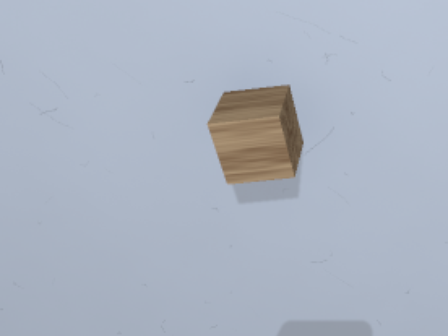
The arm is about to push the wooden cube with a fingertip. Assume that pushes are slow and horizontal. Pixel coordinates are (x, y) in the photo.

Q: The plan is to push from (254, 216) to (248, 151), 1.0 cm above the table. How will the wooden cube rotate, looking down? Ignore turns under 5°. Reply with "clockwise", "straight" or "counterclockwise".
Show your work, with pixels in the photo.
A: In the photo, it goes mostly up.
The center of mass is at (258, 134).
The push's line passes left of the center of mass.
Pushing up, left of the center of mass, turns it clockwise.
Answer: clockwise
